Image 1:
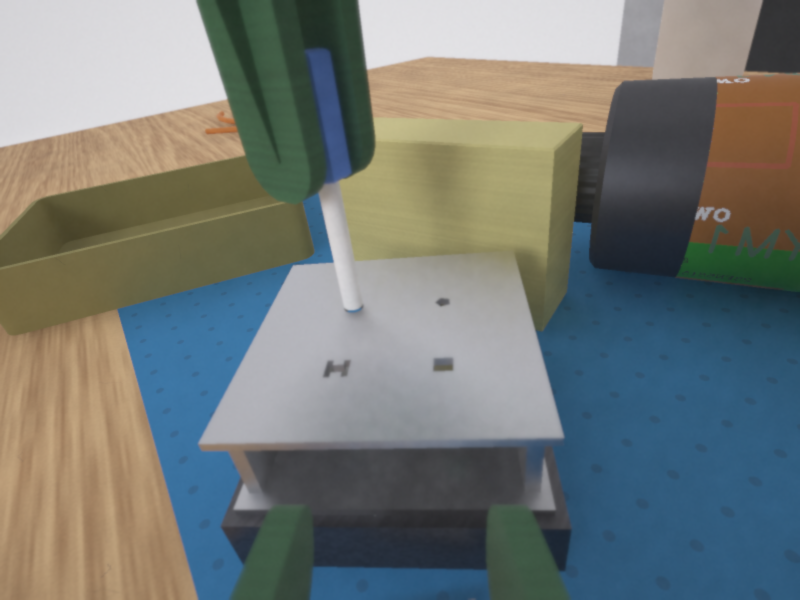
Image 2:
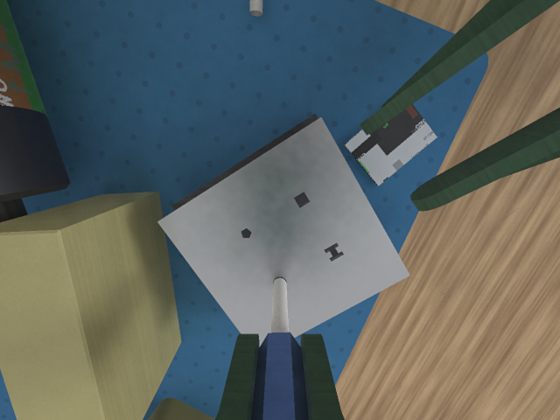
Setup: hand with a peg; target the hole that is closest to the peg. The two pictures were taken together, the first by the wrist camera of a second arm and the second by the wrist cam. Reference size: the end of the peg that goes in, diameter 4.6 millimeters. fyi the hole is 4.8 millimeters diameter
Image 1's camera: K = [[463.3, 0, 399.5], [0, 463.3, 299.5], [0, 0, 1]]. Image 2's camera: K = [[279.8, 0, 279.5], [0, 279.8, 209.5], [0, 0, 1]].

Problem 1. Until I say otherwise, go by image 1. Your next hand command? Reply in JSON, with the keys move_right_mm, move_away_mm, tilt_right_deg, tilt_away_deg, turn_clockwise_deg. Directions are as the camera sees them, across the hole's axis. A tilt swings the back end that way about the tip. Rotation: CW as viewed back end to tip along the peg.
{"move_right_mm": 0.0, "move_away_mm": 0.0, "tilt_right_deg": 0, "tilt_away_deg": 0, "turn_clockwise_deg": 0}
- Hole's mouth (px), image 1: (353, 306)
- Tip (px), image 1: (353, 304)
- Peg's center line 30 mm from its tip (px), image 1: (328, 184)
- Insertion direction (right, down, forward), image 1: [0.12, 0.83, 0.55]
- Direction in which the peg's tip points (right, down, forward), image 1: [0.12, 0.83, 0.55]
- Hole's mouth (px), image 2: (279, 283)
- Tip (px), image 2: (279, 283)
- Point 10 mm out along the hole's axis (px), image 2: (279, 298)
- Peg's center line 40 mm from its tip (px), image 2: (279, 376)
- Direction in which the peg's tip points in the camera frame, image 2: [0.00, -0.23, 0.97]
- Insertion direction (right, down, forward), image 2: [0.00, -0.23, 0.97]
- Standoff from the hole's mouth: 0.7 mm
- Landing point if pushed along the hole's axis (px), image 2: (279, 283)
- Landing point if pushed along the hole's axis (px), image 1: (353, 306)
